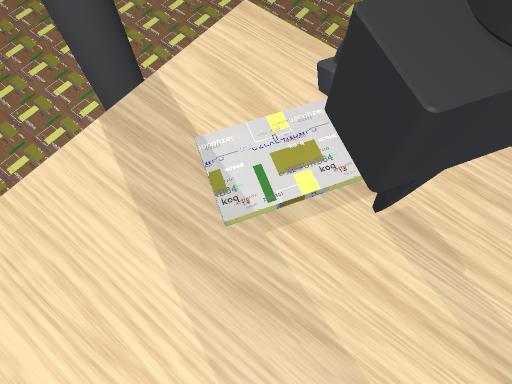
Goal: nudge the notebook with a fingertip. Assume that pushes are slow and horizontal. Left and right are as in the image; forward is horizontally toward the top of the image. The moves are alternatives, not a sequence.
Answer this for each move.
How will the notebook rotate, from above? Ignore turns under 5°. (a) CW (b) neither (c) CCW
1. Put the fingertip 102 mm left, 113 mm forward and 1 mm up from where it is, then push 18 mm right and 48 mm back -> b
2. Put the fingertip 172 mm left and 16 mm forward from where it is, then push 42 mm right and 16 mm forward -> b
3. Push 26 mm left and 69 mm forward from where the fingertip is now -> c
